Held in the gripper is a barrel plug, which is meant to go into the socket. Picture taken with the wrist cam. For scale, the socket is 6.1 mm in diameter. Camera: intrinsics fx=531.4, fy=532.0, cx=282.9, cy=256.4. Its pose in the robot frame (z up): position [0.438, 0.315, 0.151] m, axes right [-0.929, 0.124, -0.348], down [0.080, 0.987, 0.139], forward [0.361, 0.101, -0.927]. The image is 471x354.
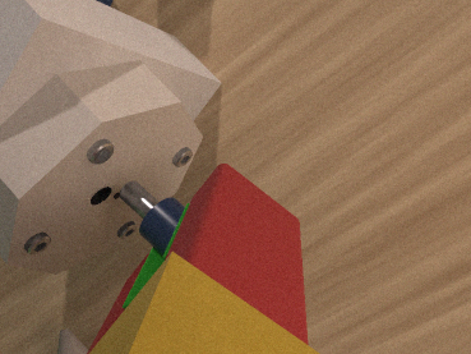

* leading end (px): [126, 188]
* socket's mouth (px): [101, 195]
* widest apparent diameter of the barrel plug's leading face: 16 px
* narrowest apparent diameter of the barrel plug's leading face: 8 px
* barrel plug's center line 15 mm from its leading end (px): [170, 228]
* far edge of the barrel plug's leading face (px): [129, 191]
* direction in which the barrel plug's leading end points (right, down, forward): [-0.74, -0.64, 0.20]
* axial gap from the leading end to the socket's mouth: 4.1 mm
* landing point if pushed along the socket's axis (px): [115, 176]
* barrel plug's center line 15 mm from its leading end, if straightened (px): [167, 232]
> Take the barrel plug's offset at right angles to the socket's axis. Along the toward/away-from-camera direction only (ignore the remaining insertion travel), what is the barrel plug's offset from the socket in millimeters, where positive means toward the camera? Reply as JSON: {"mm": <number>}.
{"mm": 3.0}
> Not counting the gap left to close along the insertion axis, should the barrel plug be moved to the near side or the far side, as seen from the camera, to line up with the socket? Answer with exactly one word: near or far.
far
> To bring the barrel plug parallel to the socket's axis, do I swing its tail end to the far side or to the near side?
far side
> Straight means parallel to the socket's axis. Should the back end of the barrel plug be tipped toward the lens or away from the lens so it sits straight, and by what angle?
Away from the lens, 3.8°
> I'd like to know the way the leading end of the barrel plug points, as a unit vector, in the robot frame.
[0.71, -0.70, -0.02]
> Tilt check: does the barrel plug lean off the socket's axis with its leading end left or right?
left
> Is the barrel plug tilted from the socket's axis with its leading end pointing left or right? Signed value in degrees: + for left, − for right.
4.5
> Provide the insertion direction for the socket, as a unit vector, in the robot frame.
[0.64, -0.77, 0.00]
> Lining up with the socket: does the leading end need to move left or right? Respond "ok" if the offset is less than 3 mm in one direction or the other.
left
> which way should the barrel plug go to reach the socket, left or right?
left
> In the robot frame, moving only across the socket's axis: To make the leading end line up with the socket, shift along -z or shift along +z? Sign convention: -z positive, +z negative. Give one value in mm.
-0.1
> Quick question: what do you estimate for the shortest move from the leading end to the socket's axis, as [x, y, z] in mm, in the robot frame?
[5.0, 4.1, 0.1]
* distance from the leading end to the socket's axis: 6.4 mm
